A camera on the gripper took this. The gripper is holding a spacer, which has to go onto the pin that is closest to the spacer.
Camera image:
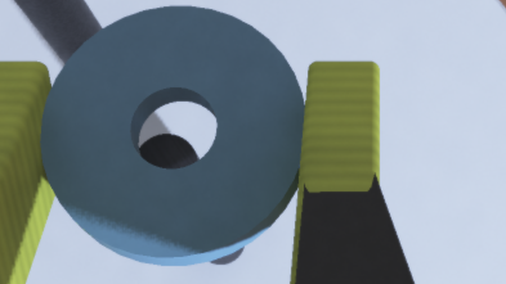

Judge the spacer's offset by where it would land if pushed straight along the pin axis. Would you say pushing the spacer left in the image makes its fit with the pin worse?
No
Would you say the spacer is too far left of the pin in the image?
No
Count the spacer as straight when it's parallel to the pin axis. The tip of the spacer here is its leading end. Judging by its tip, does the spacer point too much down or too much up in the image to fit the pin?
down
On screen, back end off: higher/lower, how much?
Higher, 3°
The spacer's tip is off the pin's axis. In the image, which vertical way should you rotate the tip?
Up
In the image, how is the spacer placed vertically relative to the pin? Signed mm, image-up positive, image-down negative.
+1.4 mm
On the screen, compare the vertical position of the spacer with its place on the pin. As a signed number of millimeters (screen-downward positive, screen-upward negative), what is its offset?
-1.4 mm
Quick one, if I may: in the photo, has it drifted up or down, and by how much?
Up, 1.4 mm
